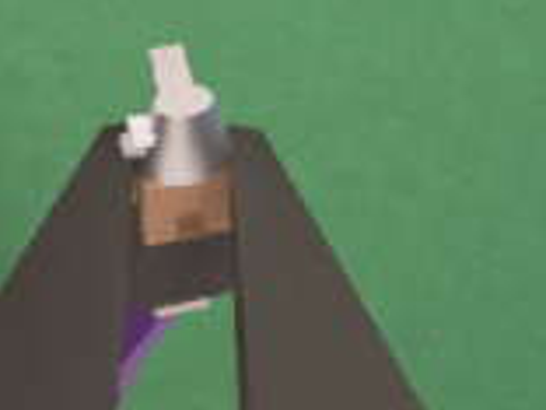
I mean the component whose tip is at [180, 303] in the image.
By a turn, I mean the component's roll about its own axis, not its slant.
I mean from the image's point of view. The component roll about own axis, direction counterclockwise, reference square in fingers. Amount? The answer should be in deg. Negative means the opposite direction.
+13
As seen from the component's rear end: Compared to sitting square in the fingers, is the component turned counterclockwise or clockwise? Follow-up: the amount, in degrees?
13° counterclockwise
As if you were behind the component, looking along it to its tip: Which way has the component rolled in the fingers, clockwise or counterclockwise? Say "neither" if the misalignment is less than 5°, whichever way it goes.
counterclockwise
